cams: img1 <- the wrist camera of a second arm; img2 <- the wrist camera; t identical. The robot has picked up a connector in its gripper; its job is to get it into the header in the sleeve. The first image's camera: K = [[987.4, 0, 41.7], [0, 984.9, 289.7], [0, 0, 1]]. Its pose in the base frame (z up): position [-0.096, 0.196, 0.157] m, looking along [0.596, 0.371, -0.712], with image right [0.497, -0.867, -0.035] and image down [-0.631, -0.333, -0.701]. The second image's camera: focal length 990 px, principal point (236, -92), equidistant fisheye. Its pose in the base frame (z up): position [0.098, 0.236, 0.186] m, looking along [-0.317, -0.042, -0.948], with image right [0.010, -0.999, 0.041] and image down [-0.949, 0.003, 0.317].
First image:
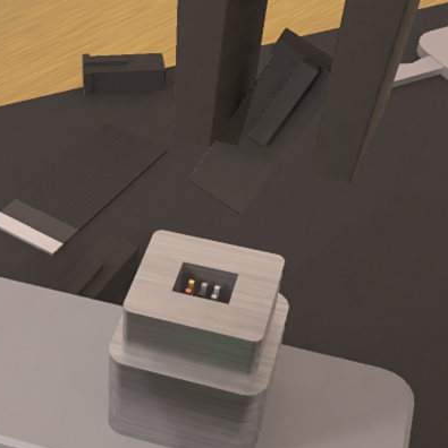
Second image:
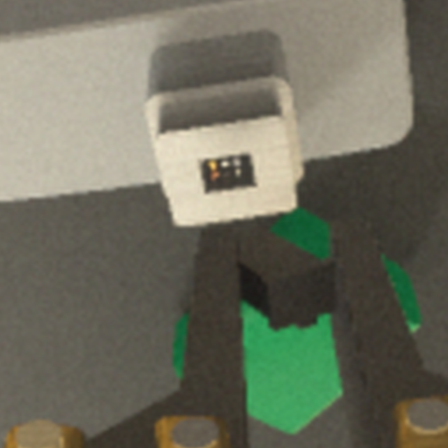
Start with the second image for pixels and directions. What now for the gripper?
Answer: Swing the connector's rear end 22.0 degrees left and 20.5 degrees farther from the camera, pivoting on its leading end. Twist it 3.6 degrees counterclockwise, as seen from its rear end. Move the connector 0.7 mm left and 1.4 mm closer to the camera. Then guide it straight in.
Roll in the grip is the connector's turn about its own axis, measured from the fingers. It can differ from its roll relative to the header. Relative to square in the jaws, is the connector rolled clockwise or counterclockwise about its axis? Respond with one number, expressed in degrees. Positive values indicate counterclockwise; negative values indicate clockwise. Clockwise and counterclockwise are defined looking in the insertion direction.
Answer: 6.7
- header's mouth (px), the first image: (205, 282)
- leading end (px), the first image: (218, 190)
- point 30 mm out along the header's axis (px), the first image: (224, 120)
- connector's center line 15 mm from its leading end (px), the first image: (281, 101)
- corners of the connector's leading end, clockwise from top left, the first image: (197, 165), (248, 199), (240, 216), (187, 181)
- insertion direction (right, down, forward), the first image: [0.04, 0.70, 0.71]
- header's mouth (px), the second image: (227, 173)
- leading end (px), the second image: (237, 252)
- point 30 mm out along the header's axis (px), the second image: (234, 291)
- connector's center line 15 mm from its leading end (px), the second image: (281, 281)
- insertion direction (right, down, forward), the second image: [-0.04, -0.32, 0.95]
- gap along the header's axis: 19.5 mm
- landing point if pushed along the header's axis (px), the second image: (232, 180)
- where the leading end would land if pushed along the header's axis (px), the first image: (206, 290)
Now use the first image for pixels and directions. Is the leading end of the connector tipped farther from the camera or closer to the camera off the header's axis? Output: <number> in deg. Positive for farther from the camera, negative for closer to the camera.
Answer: -13.9
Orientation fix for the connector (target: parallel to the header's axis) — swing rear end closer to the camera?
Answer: yes
